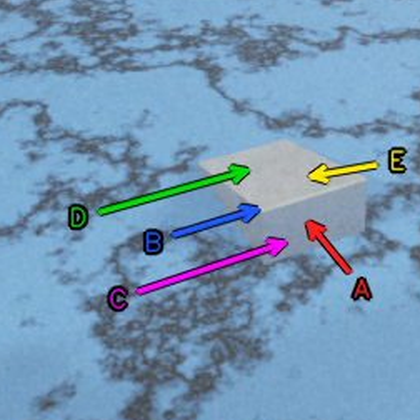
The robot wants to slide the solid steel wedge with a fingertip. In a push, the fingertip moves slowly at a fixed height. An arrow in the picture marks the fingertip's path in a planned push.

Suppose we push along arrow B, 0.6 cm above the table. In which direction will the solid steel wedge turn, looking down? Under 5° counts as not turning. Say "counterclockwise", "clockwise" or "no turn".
no turn
